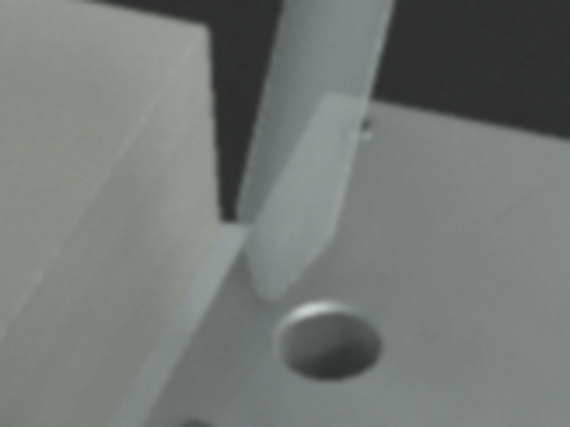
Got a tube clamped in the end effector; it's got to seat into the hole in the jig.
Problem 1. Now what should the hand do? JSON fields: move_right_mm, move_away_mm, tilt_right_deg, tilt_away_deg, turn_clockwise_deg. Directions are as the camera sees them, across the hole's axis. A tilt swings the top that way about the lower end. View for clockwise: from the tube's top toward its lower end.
{"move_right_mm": 5.7, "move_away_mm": -6.5, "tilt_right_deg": -13, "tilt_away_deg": -8, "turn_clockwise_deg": 0}
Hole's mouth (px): (329, 341)
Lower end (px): (268, 293)
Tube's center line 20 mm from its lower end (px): (311, 114)
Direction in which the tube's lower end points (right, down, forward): [-0.25, 0.79, 0.56]
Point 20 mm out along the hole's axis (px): (326, 176)
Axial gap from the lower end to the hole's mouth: 0 mm
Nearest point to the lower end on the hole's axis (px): (329, 338)
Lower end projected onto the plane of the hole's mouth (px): (268, 296)
